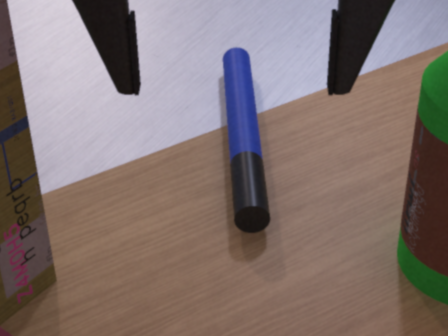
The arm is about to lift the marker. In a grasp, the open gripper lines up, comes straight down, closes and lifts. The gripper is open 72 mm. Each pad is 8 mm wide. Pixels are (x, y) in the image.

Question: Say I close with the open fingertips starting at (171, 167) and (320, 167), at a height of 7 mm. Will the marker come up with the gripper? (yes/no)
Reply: yes
